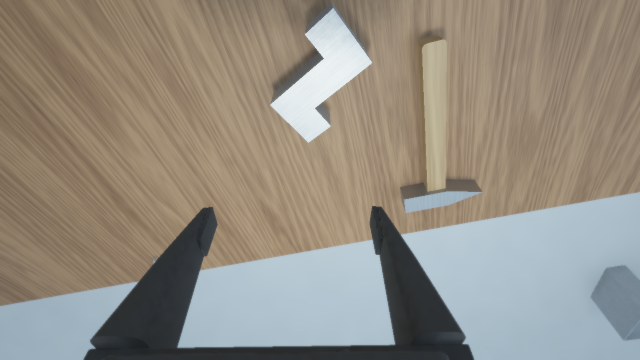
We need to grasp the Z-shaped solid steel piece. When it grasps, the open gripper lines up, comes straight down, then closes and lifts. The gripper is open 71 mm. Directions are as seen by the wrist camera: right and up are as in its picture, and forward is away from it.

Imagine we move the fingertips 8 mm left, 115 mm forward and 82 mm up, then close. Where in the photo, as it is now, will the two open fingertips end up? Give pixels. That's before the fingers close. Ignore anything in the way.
[253, 101] and [338, 101]

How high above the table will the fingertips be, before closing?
17 mm

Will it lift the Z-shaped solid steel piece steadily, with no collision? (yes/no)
yes
